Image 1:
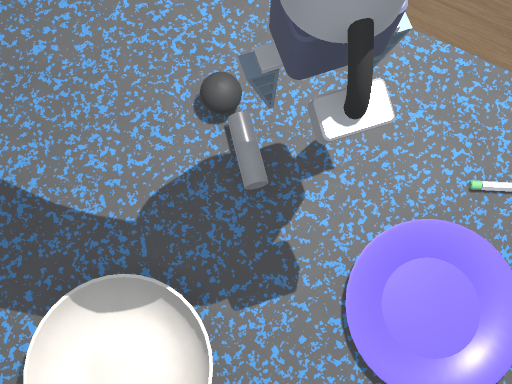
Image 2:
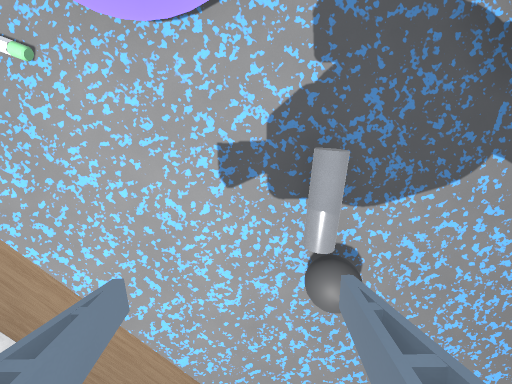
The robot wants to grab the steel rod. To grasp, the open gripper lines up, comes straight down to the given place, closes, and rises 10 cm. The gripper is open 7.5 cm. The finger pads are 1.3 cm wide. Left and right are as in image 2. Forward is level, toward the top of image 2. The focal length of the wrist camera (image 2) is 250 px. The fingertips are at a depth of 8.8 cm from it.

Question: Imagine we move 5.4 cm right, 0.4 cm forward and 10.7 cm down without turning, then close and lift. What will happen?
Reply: It's held firmly, and lifts cleanly.

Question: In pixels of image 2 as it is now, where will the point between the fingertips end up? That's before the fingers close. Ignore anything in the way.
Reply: (317, 197)

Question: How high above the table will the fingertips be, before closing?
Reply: 0.9 cm
